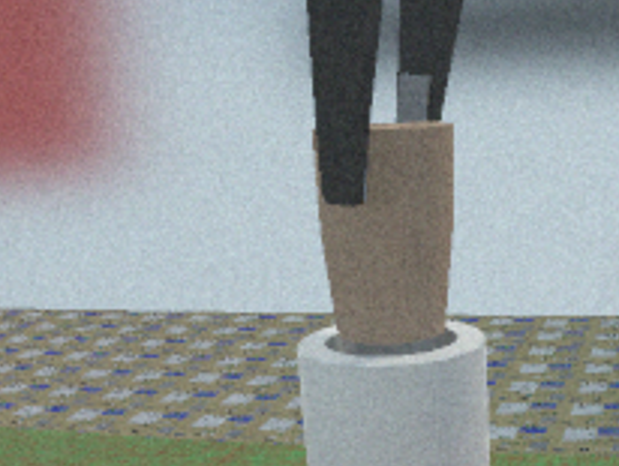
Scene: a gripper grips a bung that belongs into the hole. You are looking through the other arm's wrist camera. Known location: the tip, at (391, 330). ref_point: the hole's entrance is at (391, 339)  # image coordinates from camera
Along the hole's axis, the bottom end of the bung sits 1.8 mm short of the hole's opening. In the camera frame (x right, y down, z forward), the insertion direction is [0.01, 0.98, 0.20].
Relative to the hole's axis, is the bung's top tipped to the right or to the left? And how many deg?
0 degrees

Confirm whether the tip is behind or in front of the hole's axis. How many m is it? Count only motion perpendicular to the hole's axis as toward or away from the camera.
Hard to tell from this view: somewhere between 0.0100 m in front and 0.0020 m behind. A closer look or another angle would help.

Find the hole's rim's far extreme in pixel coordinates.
(390, 323)

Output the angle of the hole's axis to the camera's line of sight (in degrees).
76 degrees

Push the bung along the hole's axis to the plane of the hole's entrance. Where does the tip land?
(392, 339)
